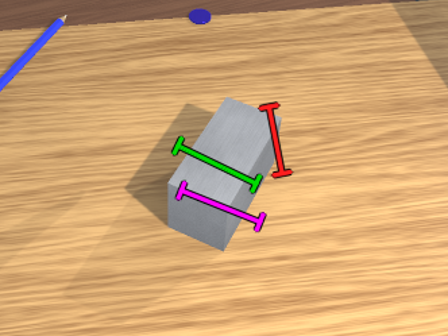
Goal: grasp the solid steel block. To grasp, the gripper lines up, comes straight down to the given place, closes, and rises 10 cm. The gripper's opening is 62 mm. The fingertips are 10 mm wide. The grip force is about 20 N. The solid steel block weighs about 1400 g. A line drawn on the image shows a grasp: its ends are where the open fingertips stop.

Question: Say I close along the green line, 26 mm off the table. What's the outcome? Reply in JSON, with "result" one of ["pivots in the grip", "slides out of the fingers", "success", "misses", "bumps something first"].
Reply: {"result": "success"}
